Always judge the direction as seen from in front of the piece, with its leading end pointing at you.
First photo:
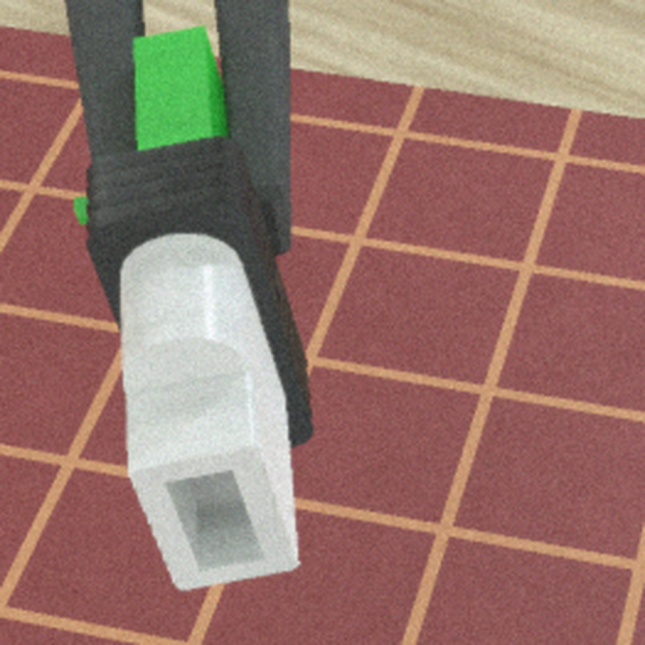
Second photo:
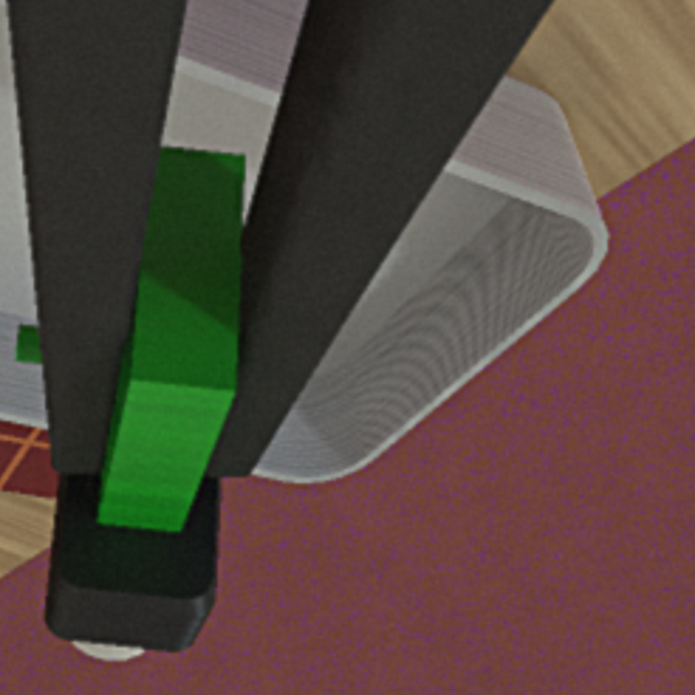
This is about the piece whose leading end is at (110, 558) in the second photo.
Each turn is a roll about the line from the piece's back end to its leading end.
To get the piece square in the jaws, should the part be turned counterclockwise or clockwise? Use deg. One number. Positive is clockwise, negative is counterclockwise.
+5

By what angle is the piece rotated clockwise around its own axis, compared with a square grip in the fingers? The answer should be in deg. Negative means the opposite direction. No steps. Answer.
-5
